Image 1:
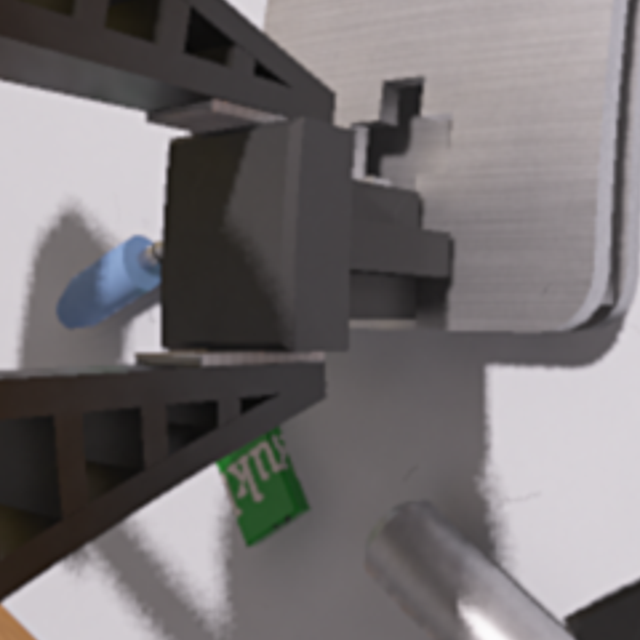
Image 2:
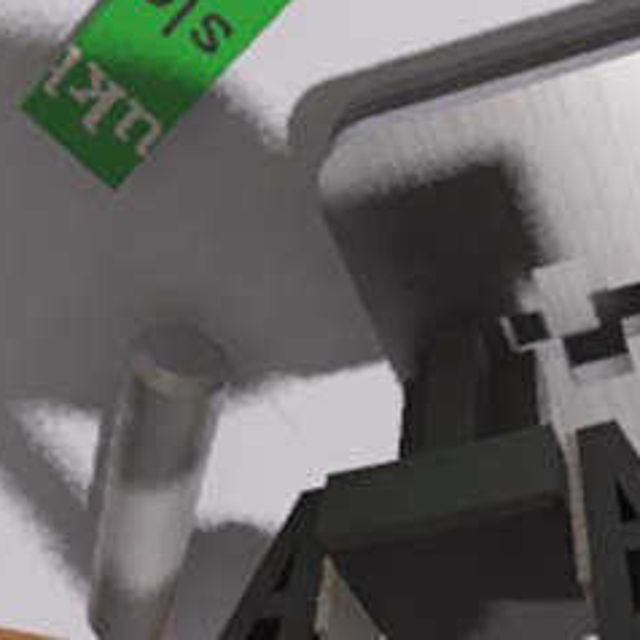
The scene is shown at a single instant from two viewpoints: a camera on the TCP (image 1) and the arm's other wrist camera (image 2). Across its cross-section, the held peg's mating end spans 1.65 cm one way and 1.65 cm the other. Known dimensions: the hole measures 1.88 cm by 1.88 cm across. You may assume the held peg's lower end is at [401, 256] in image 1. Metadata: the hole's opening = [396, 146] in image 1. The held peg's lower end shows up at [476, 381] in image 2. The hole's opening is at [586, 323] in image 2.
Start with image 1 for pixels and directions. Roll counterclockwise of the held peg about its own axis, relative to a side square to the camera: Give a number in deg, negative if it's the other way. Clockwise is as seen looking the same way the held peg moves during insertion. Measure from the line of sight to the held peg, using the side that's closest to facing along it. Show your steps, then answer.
Across its leading end, its midline runs from [400, 320] to [403, 193]
Square to the camera, that would run from [395, 319] to [408, 192]
So it's rolled about 6° counterclockwise
Answer: 6

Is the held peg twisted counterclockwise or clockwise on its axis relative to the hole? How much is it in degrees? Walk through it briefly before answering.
Across its leading end, its midline runs from [400, 320] to [403, 193]
Matched to the hole, that would run from [399, 320] to [404, 192]
So it's rolled about 1° counterclockwise
Answer: 1° counterclockwise

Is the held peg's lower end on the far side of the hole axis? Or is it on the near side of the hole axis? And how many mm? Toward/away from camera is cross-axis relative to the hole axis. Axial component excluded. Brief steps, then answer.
Image 1: leading end at [401, 256], hole at [396, 146]
Image 2: leading end at [476, 381], hole at [586, 323]
Let g be the gap along the axis, d the offset away from image 1's camera, and s the offset downward in image 1
s ≈ 14.0 mm
In image 1 it looks -4.2 mm out along the axis: 0.64 g + 0.76 d - 0.06 s = -4.2
In image 2 it looks 5.0 mm out along the axis: 0.6 g - 0.8 d - 0.03 s = 5.0
Solving: g = 1.5 mm, d = -5.7 mm
Answer: 5.7 mm to the near side

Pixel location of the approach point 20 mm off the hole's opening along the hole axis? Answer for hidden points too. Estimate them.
[300, 121]

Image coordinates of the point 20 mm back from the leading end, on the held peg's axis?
[301, 246]

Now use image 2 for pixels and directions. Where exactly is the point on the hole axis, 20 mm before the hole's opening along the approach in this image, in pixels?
[603, 436]

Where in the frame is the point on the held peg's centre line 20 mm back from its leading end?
[475, 498]

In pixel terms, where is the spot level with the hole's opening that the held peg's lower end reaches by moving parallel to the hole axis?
[476, 373]

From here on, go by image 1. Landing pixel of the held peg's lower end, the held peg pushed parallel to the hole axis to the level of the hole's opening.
[407, 257]

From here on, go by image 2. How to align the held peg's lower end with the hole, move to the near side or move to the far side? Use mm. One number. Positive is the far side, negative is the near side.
-6.5

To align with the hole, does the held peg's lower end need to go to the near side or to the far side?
near side
